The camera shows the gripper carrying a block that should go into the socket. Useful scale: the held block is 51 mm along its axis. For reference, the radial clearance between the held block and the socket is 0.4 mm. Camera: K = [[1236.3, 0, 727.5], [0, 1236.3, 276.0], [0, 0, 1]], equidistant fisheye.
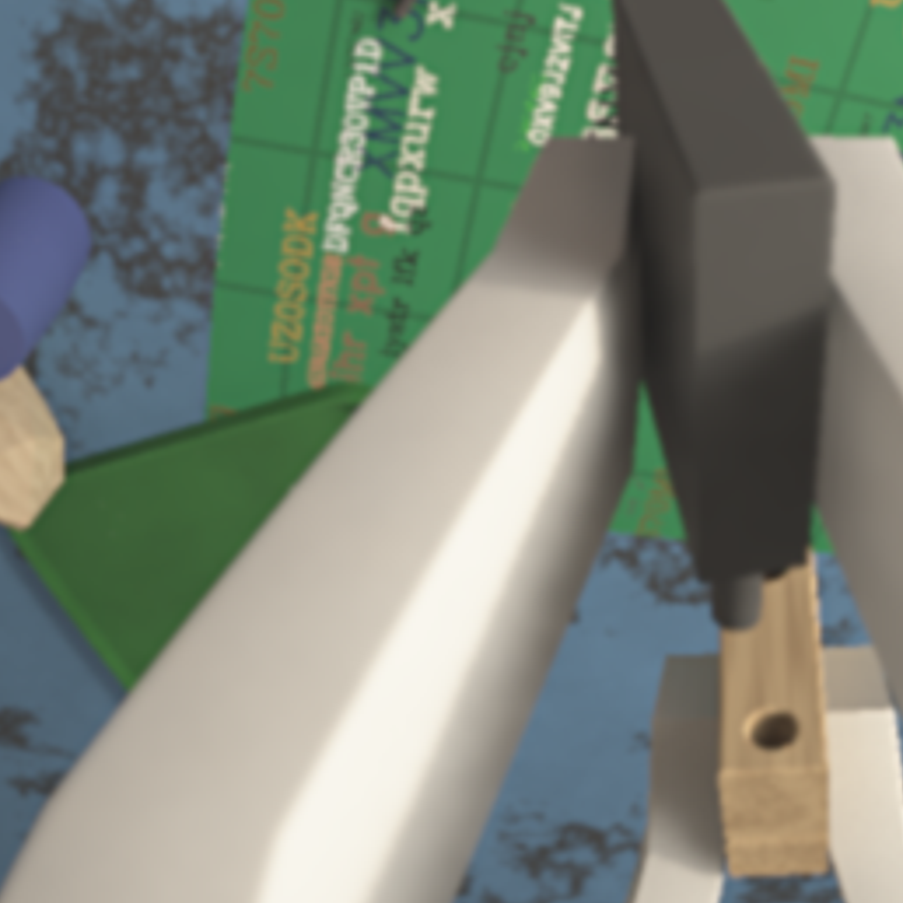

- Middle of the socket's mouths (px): (769, 642)
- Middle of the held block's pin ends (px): (706, 520)
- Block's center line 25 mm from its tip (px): (706, 326)
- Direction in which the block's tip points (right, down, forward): [-0.01, 0.82, 0.57]
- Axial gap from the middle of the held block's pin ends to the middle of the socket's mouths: 25.6 mm
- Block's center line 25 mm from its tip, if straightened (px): (689, 318)
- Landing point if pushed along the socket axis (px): (720, 679)
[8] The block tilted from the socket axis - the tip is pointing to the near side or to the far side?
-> Far side
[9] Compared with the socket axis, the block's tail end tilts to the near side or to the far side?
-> Near side
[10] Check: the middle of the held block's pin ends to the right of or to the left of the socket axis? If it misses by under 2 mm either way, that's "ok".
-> Left
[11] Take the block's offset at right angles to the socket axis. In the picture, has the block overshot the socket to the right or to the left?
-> It has overshot to the left.
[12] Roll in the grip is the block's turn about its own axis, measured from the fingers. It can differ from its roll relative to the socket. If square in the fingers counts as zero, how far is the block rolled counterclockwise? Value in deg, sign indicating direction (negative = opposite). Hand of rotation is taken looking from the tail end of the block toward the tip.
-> +13
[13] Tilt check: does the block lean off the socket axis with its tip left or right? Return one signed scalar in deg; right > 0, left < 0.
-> -3
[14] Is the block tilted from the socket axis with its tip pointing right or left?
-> Left
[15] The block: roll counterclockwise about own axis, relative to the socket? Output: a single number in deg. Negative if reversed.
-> +13
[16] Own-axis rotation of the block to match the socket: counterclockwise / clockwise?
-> Clockwise
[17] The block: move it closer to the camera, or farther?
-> Farther
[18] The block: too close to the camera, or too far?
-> Too close
